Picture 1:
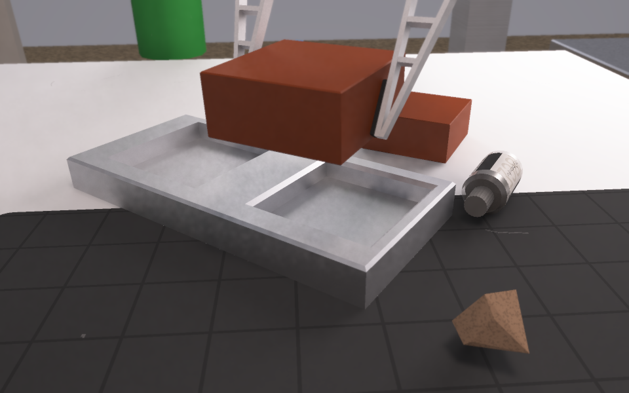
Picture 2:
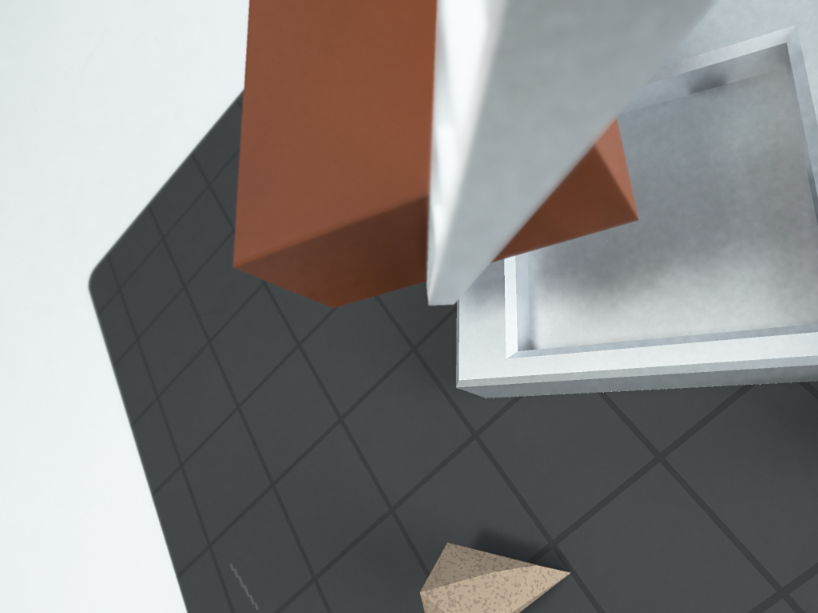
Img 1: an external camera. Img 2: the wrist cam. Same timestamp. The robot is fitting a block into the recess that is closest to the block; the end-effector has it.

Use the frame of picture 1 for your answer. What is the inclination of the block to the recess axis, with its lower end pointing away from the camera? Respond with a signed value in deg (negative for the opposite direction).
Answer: 1

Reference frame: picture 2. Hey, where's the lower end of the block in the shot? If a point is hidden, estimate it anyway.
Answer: [452, 131]

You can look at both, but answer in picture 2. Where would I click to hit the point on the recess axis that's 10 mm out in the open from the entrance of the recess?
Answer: [634, 179]

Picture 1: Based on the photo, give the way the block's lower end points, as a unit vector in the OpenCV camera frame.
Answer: [0.02, 0.87, 0.49]

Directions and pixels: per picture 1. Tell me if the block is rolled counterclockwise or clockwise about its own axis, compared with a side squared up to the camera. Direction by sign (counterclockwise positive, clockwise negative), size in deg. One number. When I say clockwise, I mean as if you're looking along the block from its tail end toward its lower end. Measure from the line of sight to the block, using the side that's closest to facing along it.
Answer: -30

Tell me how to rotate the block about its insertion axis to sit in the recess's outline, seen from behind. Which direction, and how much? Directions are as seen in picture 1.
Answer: Clockwise, 6 degrees

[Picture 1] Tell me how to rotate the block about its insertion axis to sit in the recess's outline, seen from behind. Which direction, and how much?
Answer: Clockwise, 6 degrees

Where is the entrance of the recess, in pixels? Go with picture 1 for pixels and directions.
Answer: [344, 194]

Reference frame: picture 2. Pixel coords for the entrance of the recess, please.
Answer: [644, 200]

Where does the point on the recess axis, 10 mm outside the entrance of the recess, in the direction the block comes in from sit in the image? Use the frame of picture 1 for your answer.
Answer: [344, 174]

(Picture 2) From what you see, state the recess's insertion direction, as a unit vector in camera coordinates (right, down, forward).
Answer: [0.52, 0.28, 0.81]

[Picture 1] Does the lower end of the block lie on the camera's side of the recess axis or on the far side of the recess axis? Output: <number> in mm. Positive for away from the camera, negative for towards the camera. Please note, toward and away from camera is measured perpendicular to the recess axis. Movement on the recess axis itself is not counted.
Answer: -20.6

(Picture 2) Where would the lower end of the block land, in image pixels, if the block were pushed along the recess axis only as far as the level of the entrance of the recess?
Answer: [531, 220]

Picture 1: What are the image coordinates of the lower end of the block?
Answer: [309, 125]

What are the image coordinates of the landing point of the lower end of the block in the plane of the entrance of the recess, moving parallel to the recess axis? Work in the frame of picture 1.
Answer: [311, 216]

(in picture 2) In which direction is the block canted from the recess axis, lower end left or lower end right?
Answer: right

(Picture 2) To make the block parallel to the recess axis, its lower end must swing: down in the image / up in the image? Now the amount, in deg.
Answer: 0 deg
